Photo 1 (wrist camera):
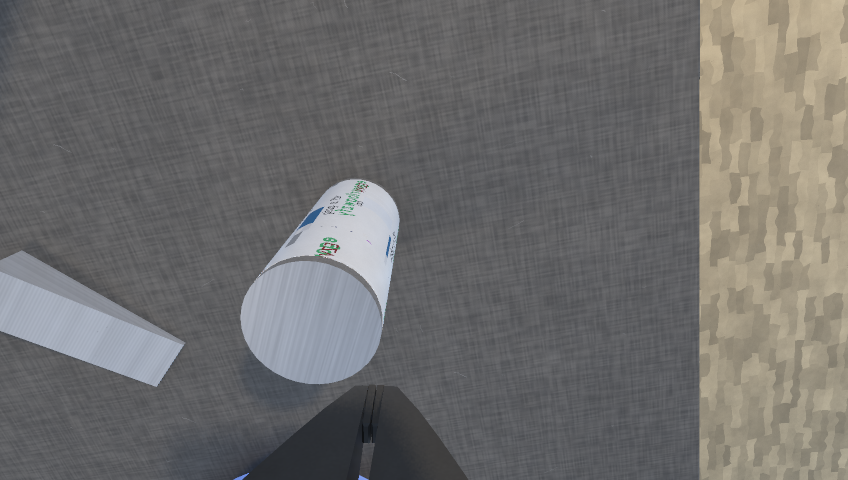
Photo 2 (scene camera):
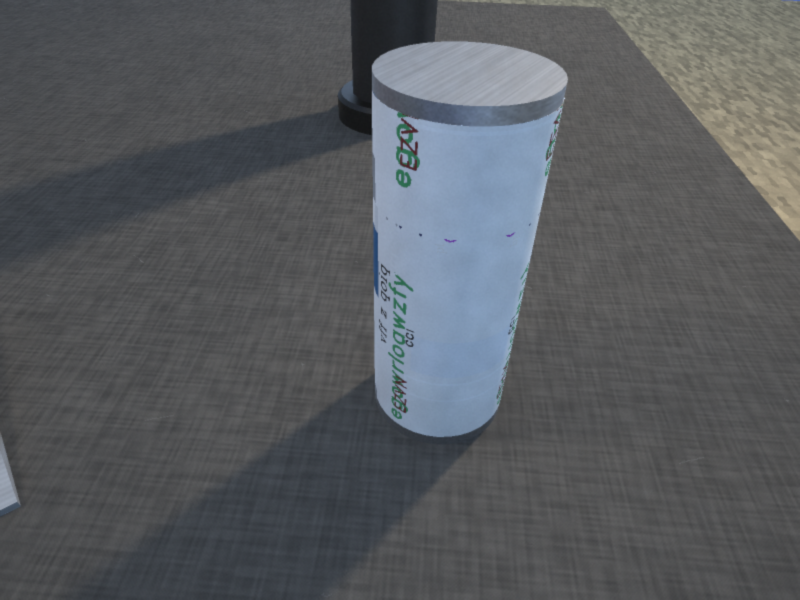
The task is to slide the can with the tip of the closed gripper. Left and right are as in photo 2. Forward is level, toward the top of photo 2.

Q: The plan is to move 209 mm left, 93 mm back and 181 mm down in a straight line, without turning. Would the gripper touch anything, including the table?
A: No.
